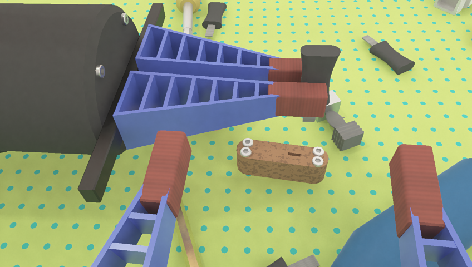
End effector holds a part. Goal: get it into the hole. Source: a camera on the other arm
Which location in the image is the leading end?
(308, 121)
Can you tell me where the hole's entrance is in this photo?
(294, 154)
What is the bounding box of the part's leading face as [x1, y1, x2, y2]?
[302, 120, 314, 122]
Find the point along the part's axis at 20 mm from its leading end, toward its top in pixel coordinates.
(313, 90)
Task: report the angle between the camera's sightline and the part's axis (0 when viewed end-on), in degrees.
42.5
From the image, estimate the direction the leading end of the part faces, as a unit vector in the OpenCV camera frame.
[0.04, 0.64, 0.77]
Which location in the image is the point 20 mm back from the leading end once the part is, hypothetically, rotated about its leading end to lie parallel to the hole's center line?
(313, 90)
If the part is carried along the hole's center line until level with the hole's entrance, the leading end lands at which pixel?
(303, 150)
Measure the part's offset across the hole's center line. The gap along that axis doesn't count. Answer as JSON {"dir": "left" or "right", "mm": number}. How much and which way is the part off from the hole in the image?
{"dir": "right", "mm": 4.5}
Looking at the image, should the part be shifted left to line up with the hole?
Yes
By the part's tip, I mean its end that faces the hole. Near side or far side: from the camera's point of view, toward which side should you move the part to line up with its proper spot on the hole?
Near side
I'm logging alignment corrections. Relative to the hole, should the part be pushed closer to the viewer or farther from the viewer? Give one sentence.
It should be pushed closer to the viewer.
